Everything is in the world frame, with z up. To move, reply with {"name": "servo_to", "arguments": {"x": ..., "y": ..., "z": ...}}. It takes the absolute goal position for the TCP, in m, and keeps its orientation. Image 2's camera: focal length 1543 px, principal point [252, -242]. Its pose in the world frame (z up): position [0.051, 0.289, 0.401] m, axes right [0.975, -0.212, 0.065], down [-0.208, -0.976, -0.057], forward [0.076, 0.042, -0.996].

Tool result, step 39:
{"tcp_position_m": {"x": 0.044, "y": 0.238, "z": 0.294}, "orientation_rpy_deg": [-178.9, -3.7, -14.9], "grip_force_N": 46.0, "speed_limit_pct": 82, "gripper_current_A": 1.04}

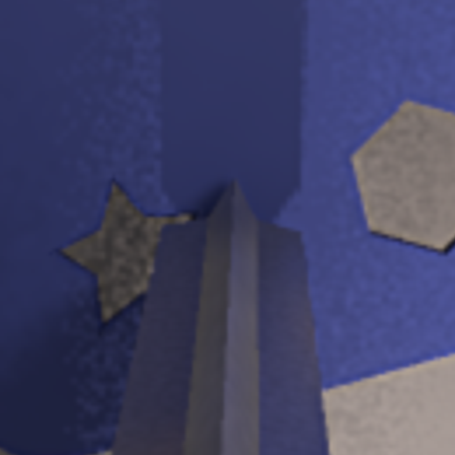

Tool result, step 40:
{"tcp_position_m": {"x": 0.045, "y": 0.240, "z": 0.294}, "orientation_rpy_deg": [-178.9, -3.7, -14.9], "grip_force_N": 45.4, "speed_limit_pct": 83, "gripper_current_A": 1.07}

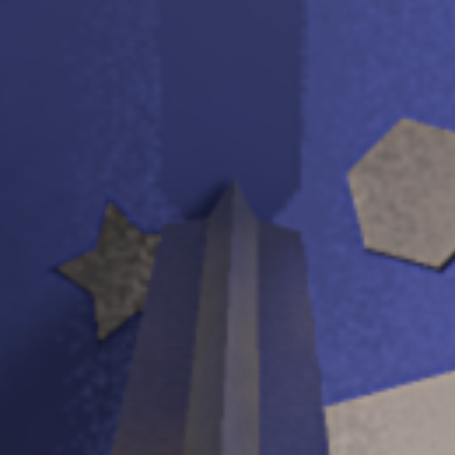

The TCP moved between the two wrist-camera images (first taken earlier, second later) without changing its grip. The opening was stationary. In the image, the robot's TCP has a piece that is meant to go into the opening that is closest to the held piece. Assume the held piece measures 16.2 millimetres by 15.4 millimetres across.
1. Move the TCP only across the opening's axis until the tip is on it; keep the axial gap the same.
{"name": "servo_to", "arguments": {"x": 0.033, "y": 0.239, "z": 0.294}}
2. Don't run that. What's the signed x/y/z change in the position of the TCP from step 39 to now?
{"x": 0.001, "y": 0.002, "z": 0.000}
